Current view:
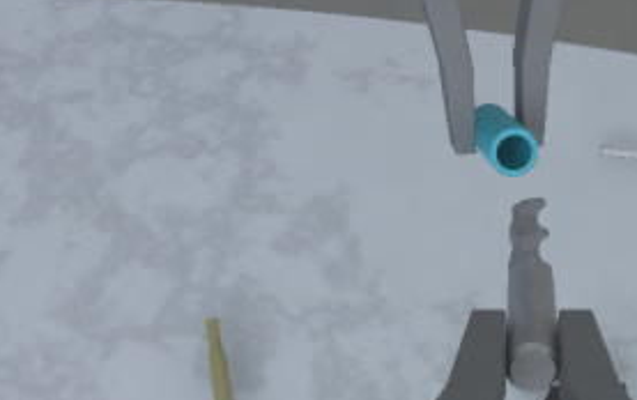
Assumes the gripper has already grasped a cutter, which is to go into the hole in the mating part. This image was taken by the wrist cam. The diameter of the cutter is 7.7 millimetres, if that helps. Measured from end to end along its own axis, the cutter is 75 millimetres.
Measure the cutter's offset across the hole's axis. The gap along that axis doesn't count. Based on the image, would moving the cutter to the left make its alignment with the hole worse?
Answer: Yes
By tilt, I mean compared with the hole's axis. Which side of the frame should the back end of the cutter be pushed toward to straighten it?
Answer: Right
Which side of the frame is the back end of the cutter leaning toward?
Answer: Left
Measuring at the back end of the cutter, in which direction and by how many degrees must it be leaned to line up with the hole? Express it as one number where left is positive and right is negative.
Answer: -13°
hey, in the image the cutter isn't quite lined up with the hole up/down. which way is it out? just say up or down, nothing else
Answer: down
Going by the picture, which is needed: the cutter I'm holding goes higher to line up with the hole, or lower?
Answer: higher
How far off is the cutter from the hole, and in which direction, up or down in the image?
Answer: 5.8 mm down
